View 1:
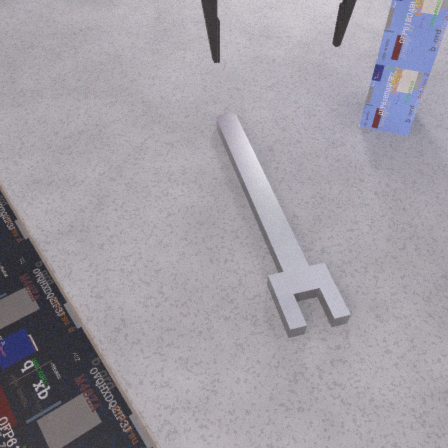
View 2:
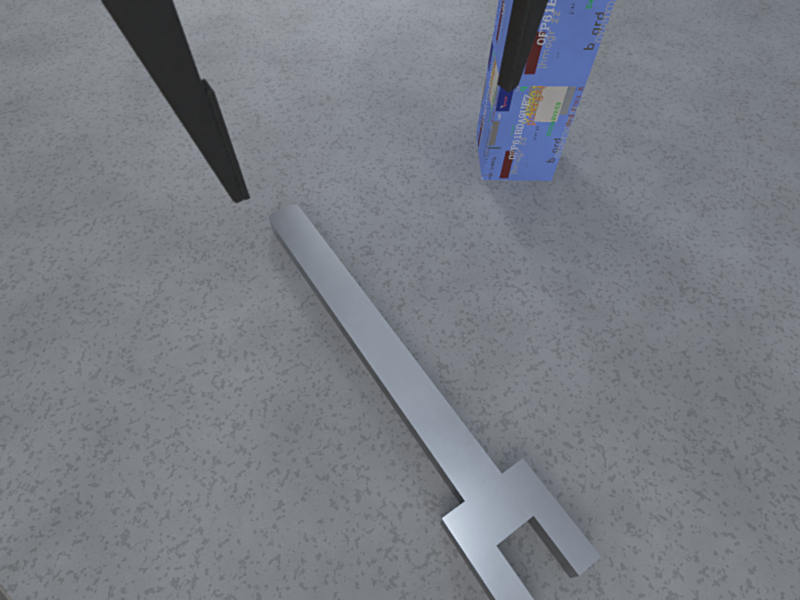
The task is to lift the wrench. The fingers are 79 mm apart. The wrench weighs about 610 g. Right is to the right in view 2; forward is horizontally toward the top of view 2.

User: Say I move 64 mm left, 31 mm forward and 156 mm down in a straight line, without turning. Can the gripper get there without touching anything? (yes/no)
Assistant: no
